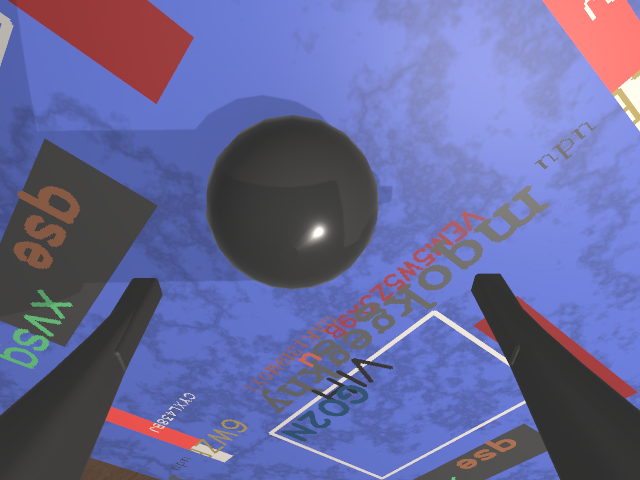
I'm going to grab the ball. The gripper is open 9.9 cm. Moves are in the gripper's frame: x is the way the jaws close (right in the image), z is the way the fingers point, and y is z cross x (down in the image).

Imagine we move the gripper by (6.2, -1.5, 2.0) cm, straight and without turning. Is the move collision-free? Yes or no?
No

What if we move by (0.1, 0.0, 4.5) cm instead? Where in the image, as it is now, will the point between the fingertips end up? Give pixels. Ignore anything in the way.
(319, 214)

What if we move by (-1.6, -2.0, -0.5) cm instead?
(258, 240)

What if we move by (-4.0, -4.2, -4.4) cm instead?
(64, 268)

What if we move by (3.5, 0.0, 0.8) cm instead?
(422, 268)

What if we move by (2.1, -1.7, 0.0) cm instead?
(388, 238)

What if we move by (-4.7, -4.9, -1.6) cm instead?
(89, 157)

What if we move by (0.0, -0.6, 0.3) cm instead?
(317, 264)

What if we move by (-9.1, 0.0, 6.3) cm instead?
(116, 196)
